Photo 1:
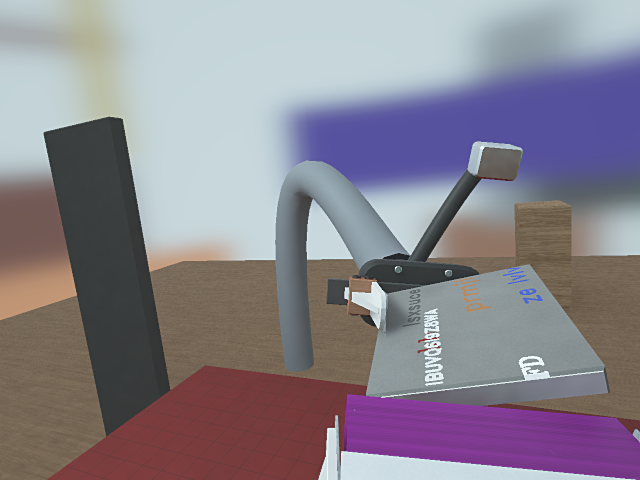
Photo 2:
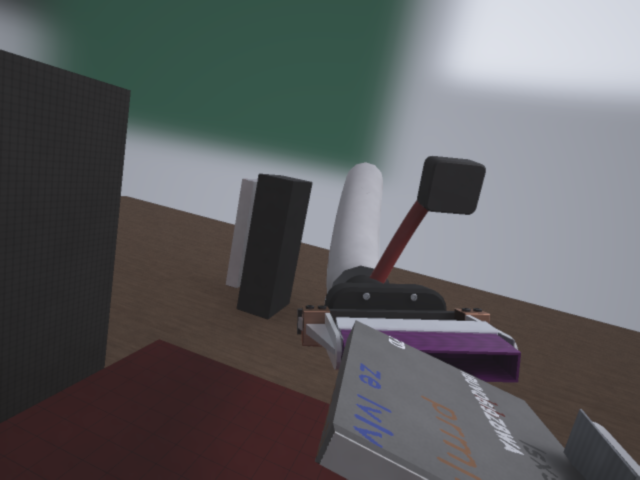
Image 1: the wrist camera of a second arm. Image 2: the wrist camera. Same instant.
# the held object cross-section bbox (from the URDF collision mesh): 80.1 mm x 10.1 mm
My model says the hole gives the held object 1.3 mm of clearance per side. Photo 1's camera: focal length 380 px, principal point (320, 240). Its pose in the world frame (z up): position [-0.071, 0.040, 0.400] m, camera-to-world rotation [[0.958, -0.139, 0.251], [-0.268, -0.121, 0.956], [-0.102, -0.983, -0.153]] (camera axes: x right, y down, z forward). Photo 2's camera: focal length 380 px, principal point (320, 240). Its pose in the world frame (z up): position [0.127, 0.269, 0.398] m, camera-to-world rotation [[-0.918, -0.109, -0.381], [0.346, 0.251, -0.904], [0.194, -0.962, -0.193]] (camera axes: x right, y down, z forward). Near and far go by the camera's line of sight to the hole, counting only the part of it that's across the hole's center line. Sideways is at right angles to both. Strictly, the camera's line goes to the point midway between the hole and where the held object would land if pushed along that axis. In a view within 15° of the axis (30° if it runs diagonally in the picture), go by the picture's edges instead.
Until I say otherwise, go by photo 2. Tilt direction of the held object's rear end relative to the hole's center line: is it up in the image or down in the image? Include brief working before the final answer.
Leading end at (432, 367)
50 mm back along its center line: (454, 425)
If it were straight, that would be at (481, 437)
The difference has a component of 10.9 px up in the image
At about 2.91 px/mm, that's 10.9 / 2.91 = 3.7 mm
Its rear end leans asin(3.7 / 50) = 4° that way, so its leading end points down in the image
Answer: up

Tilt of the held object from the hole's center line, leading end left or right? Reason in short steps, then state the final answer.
Leading end at (432, 367)
50 mm back along its center line: (454, 425)
If it were straight, that would be at (481, 437)
The difference has a component of 26.2 px left
At about 3.08 px/mm, that's 26.2 / 3.08 = 8.5 mm
Its rear end leans asin(8.5 / 50) = 10° that way, so its leading end points right
Answer: right

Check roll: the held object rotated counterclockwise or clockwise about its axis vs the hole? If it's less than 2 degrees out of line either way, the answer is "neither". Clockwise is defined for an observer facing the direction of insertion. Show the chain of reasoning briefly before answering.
Across its leading end, its midline runs from (428, 375) to (436, 359)
Matched to the hole, that would run from (431, 376) to (432, 359)
So it's rolled about 22° clockwise
Answer: clockwise

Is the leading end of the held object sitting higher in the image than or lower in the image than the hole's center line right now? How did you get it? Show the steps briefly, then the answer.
Leading end at (432, 367), hole at (432, 365)
Gap along the axis ≈ 10.6 mm
Pushed straight in, it lands at (425, 357)
Its miss has a component of 7.6 px up in the image
Scale that way ≈ 1.99 px/mm
Offset = 7.6 / 1.99 = 3.8 mm
Answer: higher

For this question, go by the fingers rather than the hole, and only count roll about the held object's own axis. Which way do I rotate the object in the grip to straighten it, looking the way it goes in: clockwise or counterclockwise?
counterclockwise

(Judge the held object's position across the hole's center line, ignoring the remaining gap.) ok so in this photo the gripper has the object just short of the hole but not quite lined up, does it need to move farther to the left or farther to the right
farther to the right

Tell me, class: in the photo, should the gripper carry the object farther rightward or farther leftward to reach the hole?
It should carry it farther rightward.

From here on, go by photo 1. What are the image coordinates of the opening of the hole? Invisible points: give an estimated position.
(475, 425)

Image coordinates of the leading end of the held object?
(477, 396)

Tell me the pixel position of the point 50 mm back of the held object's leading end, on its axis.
(463, 325)

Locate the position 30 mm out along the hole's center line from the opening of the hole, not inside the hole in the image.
(451, 372)

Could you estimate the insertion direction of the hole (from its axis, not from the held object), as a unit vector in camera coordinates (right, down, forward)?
[-0.07, 0.24, -0.97]

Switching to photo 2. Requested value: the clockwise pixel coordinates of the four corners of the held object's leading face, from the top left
(356, 321), (520, 400), (512, 416), (348, 337)

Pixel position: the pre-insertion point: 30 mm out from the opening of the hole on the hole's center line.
(456, 398)

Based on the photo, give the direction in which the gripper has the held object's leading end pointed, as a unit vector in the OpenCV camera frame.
[0.15, -0.04, 0.99]

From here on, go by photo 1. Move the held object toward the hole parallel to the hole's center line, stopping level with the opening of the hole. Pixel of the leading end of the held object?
(488, 417)
